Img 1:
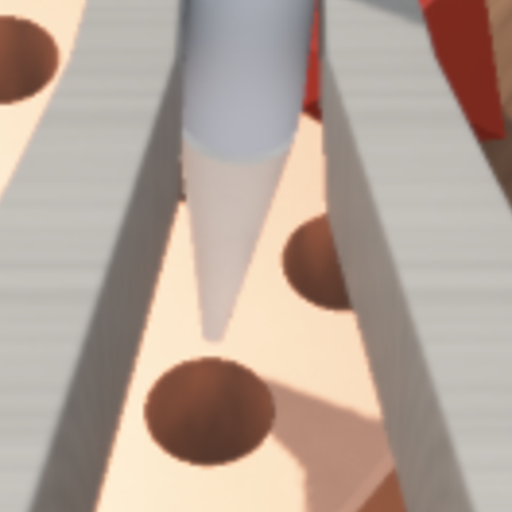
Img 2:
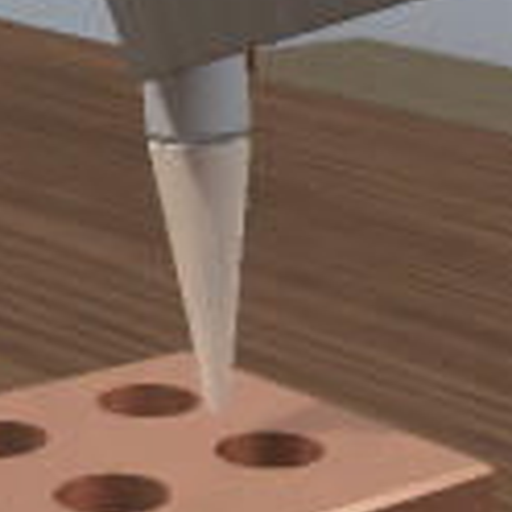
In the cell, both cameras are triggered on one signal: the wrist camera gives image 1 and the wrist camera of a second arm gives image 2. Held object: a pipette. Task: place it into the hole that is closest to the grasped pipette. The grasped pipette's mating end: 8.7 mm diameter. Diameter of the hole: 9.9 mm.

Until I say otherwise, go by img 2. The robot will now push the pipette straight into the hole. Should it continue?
No. Tilt the pipette's back end 4° right and 6° closer to the camera, pivoting on its tip. Move the pipette 5 mm right and 1 mm closer to the camera. Then guide it straight in.

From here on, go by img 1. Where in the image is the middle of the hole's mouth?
(209, 411)

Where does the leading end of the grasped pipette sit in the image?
(213, 335)

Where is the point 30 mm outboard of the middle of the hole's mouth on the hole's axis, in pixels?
(204, 160)

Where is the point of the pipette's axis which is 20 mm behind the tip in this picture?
(234, 151)

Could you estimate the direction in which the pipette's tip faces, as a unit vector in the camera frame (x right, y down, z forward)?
[-0.08, 0.74, 0.67]

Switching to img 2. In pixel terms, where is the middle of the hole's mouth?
(269, 450)

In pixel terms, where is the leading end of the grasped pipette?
(218, 411)

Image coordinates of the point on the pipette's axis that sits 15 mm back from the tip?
(206, 240)

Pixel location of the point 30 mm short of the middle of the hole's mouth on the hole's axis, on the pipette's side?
(272, 104)

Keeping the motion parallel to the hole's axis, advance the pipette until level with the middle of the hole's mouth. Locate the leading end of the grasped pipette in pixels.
(218, 444)

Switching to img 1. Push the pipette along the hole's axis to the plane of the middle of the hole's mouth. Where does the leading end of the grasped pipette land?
(213, 358)

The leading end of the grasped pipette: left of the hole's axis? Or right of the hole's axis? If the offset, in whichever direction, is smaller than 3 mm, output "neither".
neither
